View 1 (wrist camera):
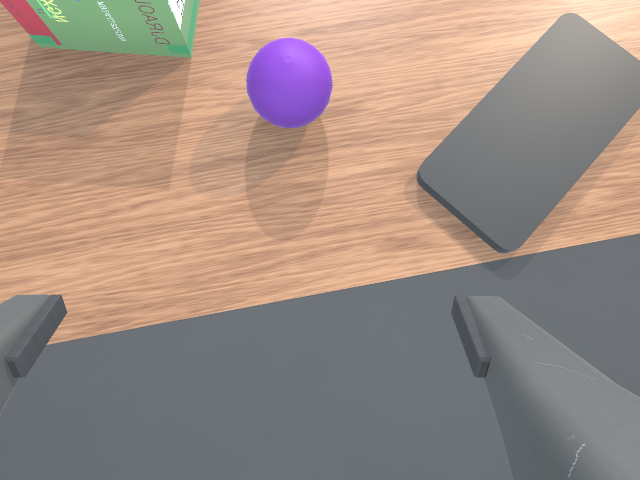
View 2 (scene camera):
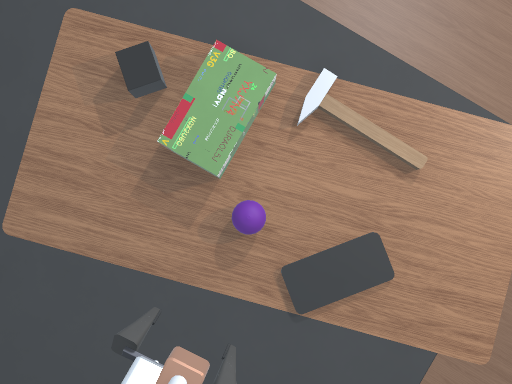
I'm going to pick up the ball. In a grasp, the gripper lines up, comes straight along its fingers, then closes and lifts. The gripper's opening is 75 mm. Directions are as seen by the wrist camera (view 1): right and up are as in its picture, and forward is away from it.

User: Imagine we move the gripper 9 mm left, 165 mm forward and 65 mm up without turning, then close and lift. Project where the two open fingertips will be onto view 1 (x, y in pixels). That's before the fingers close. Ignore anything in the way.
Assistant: (211, 140) and (352, 141)

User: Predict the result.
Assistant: The fingers miss it, and close on air.

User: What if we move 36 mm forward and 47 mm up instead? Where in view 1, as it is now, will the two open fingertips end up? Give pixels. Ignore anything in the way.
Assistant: (135, 109) and (416, 111)
